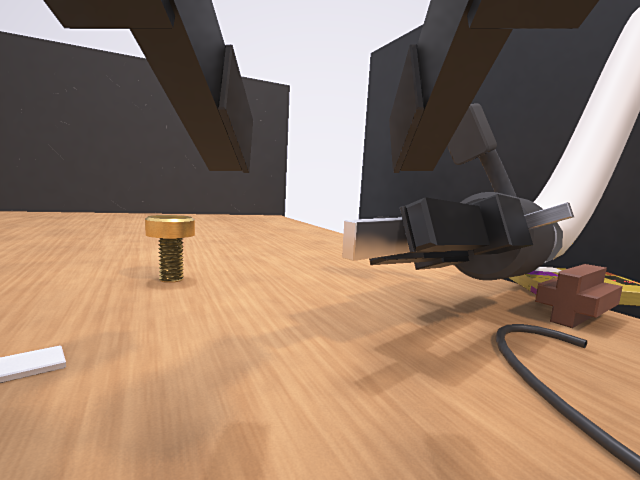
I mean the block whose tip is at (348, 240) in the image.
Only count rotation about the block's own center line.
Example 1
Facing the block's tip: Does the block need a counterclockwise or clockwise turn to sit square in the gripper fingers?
counterclockwise

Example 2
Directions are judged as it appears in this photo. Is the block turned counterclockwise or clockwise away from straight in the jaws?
clockwise

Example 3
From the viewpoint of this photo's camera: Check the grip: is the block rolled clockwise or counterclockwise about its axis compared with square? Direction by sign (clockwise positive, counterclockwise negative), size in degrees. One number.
24

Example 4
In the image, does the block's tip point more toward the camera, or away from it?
toward

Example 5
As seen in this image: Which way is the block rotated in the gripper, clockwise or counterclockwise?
clockwise
